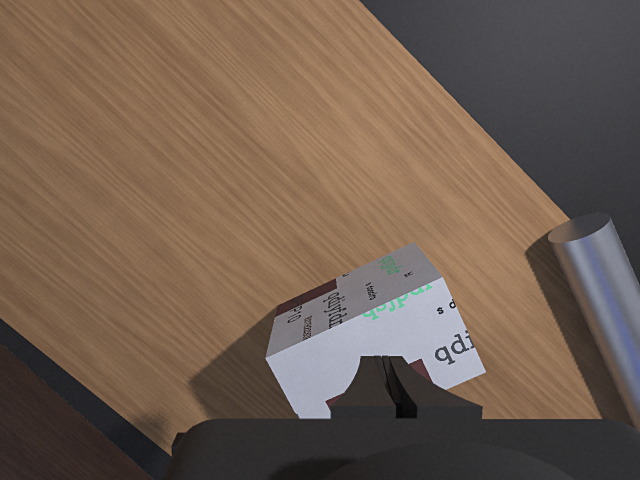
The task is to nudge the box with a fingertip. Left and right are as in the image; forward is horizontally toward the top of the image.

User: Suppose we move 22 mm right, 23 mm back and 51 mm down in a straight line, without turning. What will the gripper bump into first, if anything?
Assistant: Nothing
